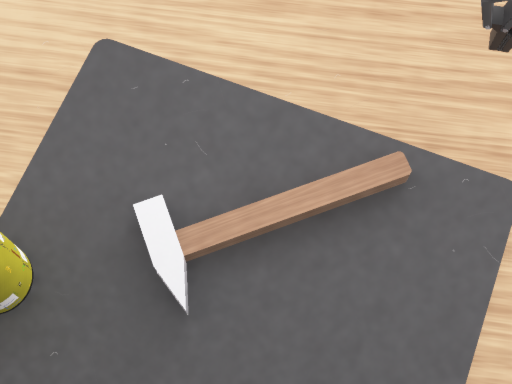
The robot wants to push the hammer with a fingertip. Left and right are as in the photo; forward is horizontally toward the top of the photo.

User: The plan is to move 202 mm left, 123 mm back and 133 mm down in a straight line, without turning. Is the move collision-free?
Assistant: No
